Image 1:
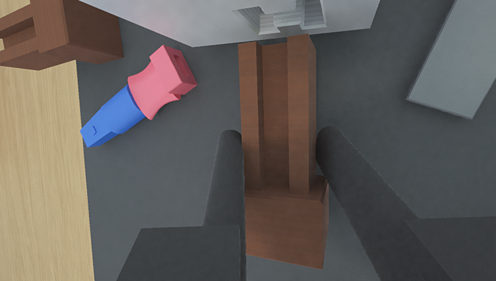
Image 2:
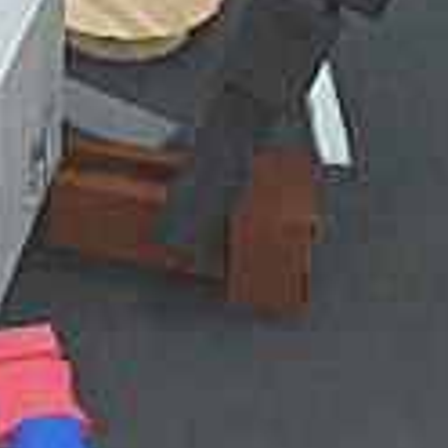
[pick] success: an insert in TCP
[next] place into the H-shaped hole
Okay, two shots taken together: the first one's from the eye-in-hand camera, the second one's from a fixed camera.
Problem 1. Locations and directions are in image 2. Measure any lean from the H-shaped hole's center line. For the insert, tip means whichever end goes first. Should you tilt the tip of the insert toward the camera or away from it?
away
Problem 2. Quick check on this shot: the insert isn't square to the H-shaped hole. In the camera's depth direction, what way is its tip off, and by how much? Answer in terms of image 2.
Toward the camera, 2°
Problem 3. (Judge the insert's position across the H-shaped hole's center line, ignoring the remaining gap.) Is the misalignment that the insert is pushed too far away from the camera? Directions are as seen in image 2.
Yes
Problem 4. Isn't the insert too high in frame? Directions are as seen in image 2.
No
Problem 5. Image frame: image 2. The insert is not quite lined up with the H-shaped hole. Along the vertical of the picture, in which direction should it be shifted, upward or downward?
Upward
